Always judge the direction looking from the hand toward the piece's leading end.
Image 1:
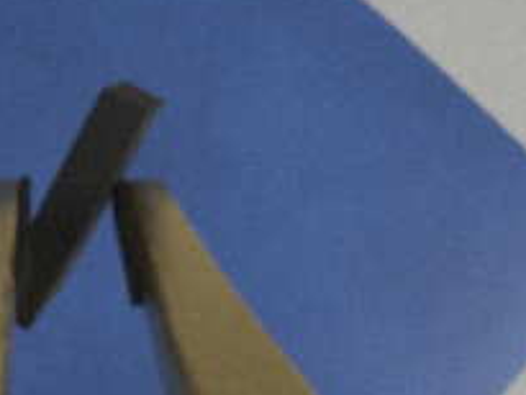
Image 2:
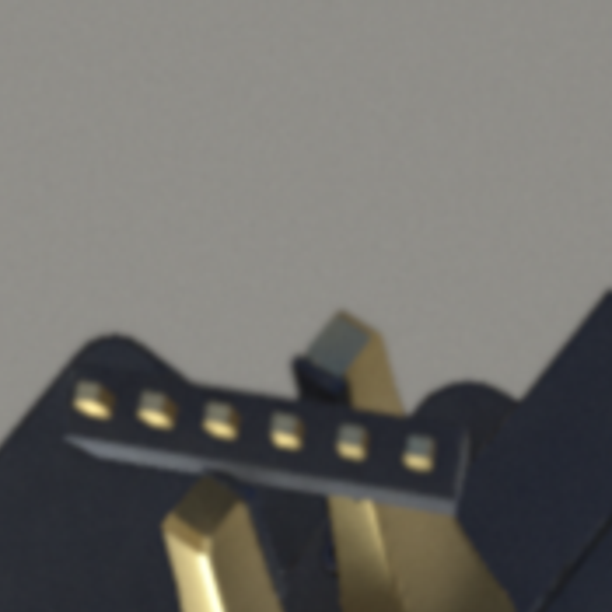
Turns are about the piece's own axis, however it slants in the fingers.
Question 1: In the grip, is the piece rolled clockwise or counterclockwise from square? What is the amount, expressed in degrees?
Clockwise, 27 deg
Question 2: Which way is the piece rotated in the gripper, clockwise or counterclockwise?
Clockwise
